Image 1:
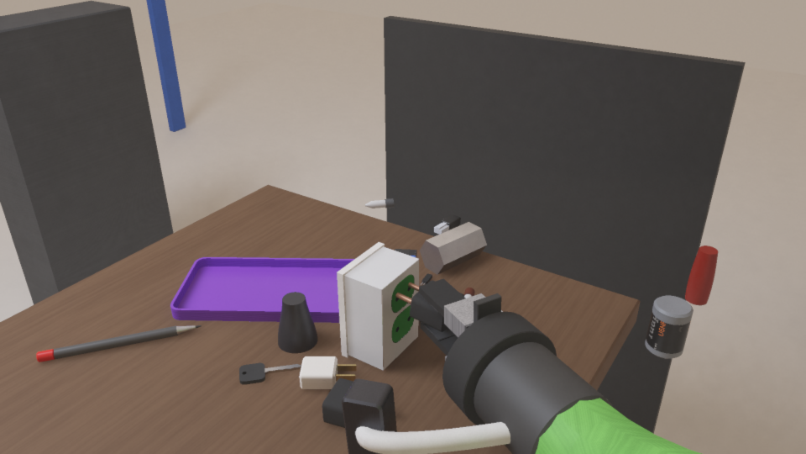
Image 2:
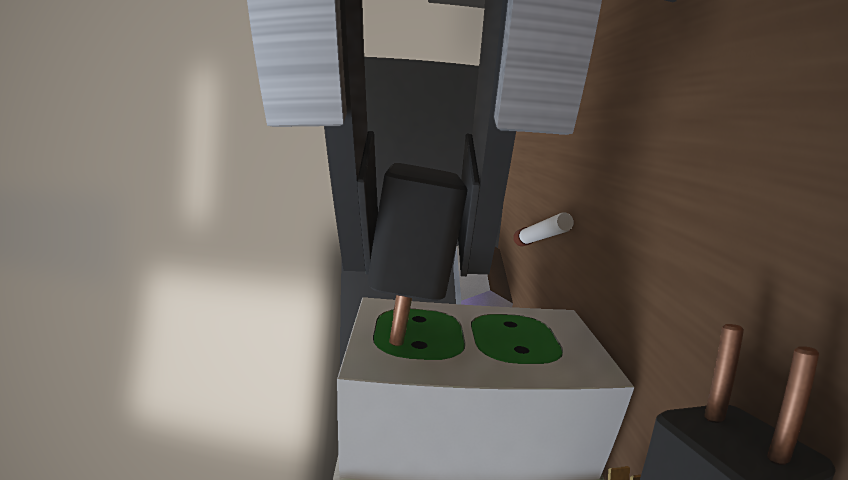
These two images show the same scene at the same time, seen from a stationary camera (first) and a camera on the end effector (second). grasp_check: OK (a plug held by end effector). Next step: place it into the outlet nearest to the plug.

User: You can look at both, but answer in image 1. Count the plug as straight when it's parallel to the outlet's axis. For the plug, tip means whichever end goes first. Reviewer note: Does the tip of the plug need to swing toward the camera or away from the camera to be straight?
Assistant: The tip needs to swing 3° away from the camera.

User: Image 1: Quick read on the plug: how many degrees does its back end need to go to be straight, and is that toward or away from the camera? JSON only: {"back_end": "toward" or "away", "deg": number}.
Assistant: {"back_end": "toward", "deg": 3}

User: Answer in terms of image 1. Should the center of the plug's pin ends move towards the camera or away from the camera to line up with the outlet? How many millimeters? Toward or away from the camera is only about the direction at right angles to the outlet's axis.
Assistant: away, 7.3 mm
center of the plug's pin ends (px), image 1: (402, 289)
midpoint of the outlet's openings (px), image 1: (403, 293)
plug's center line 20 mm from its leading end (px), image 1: (422, 298)
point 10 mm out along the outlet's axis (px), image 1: (412, 297)
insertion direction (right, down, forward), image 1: [-0.83, -0.26, 0.48]
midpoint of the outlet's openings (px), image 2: (419, 331)
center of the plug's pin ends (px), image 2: (397, 329)
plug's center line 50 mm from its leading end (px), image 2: (425, 175)
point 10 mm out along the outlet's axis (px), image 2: (421, 303)
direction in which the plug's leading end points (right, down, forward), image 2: [-0.18, 0.95, 0.25]
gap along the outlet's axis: 1.9 mm
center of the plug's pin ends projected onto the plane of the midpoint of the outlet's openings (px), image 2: (397, 334)
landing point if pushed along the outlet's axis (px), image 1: (401, 288)

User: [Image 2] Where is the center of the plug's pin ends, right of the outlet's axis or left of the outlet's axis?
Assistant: left

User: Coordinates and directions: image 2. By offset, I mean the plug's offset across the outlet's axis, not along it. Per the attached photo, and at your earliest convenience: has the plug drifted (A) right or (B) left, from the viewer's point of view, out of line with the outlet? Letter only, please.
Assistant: B
